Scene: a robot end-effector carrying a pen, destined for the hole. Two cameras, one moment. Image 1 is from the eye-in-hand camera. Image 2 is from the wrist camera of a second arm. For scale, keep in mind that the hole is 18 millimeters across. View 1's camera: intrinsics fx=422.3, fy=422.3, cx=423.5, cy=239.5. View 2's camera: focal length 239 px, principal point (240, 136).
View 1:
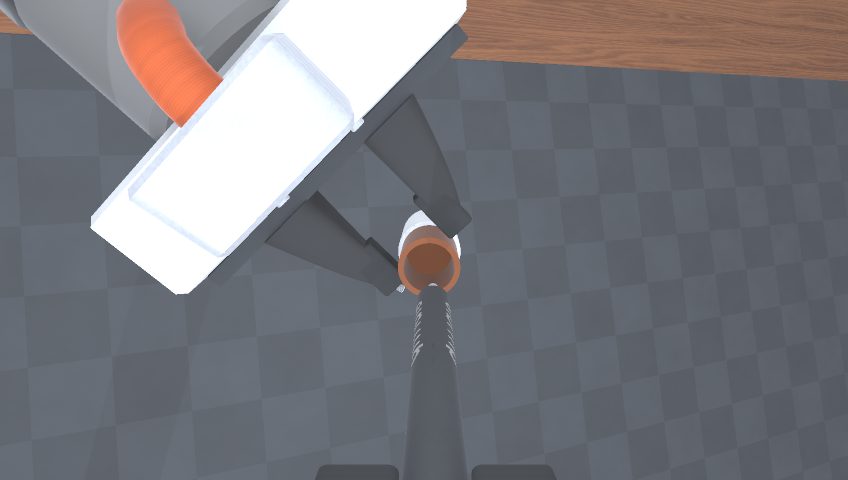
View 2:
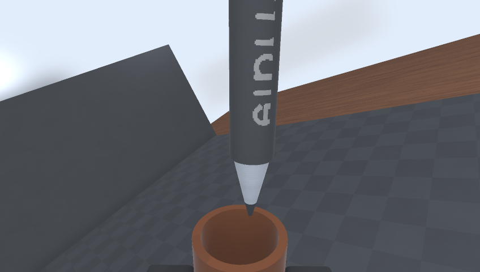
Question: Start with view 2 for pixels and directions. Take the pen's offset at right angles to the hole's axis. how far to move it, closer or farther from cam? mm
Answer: closer, 4.8 mm
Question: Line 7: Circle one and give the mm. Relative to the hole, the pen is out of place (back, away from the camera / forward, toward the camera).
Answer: Back, away from the camera, 4.8 mm
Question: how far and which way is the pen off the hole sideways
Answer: 2.4 mm right
